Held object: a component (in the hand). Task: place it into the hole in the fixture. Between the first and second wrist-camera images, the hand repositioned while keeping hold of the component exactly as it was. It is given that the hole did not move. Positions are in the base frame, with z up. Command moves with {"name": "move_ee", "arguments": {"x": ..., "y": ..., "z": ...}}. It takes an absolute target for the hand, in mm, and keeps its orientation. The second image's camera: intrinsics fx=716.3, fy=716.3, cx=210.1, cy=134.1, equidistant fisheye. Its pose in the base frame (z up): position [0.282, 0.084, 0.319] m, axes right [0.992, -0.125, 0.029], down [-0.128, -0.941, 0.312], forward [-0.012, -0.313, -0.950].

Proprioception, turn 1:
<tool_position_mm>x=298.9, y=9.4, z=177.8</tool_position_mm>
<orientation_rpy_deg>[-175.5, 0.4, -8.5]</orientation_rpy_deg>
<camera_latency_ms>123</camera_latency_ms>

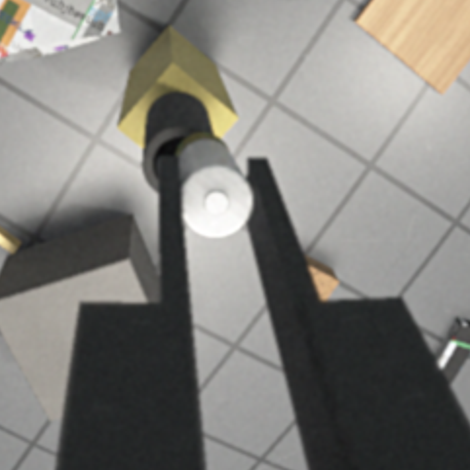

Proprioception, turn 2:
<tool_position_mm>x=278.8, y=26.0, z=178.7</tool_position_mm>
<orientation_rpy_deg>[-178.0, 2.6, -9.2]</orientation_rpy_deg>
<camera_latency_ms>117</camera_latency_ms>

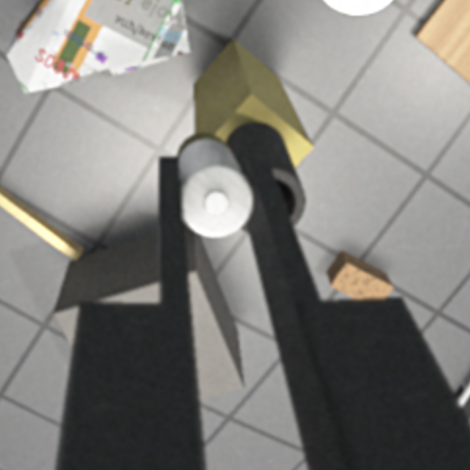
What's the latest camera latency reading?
117 ms
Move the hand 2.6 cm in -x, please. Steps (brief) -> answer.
Now at x=278.8, y=26.0, z=178.7
Move by x=-26.0, y=0.0, z=0.0
x: 278.8 - 26.0 = 252.8
y: 26.0 + 0.0 = 26.0
z: 178.7 + 0.0 = 178.7
So: {"name": "move_ee", "arguments": {"x": 252.8, "y": 26.0, "z": 178.7}}
